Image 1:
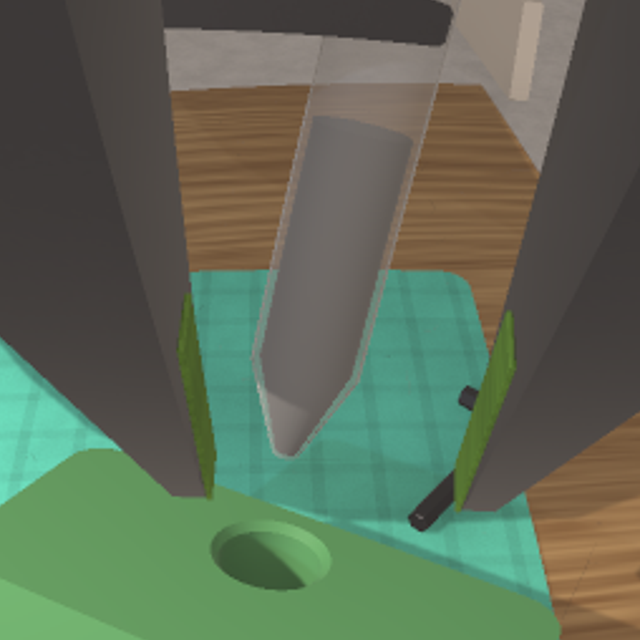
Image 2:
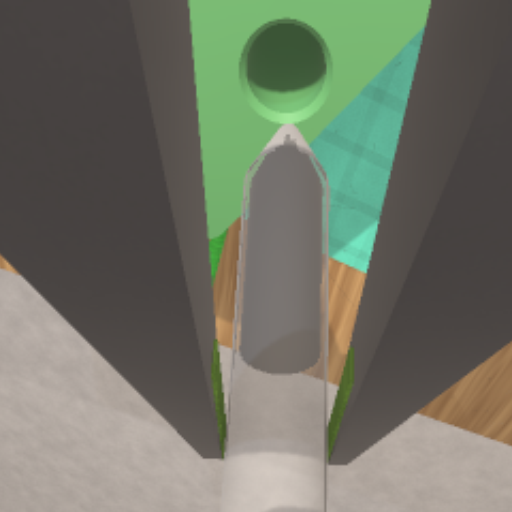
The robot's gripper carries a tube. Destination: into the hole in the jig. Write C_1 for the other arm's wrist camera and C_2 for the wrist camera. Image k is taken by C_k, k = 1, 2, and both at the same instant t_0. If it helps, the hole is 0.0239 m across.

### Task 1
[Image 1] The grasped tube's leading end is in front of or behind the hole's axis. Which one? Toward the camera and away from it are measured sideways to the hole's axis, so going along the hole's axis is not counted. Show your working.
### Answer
Image 1: leading end at x=285, y=453, hole at x=270, y=553
Image 2: leading end at x=288, y=133, hole at x=285, y=75
Let g be the gap along the axis, d the offset away from image 1's camera, and s the offset to the right in image 1
s ≈ -0.3 mm
In image 1 it looks 21.8 mm out along the axis: 0.83 g + 0.56 d = 21.8
In image 2 it looks 1.5 mm across the axis (right is positive): 0.94 d - 0.34 s = 1.5
Solving: g = 25.3 mm, d = 1.5 mm
Answer: behind

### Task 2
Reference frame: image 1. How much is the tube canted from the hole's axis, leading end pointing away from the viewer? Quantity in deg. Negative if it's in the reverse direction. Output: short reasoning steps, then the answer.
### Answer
If it were straight, the tube would be seen about 62° from end-on
It's seen about 63° from end-on
Its back end leans 63 - 62 = 1° away from the viewer, so its leading end points toward the viewer
Answer: -1

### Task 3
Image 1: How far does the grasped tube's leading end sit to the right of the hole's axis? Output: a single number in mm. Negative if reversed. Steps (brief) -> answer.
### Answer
Leading end at x=285, y=453, hole at x=270, y=553
Gap along the axis ≈ 25.4 mm
Pushed straight in, it lands at x=270, y=549
Its miss has a component of 1.3 px to the left
Scale that way ≈ 4.37 px/mm
Offset = 1.3 / 4.37 = 0.3 mm
Answer: -0.3

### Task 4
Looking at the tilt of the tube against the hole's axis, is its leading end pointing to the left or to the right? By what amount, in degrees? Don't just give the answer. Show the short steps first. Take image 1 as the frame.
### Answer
Leading end at x=285, y=453
50 mm back along its center line: x=337, y=232
If it were straight, that would be at x=322, y=231
The difference has a component of 15.7 px to the right
At about 5.16 px/mm, that's 15.7 / 5.16 = 3.0 mm
Its back end leans asin(3.0 / 50) = 3° that way, so its leading end points to the left
Answer: left, 3 degrees
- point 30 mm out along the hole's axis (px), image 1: x=289, y=437
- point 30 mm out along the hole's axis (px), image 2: x=282, y=143
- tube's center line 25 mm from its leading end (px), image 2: x=285, y=202
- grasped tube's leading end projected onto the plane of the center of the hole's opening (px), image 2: x=290, y=76

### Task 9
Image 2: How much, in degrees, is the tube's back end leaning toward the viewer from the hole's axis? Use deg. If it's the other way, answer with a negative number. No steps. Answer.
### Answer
-4

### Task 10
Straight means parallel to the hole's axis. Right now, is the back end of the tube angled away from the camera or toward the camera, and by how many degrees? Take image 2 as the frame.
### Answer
Away from the camera, 4 degrees
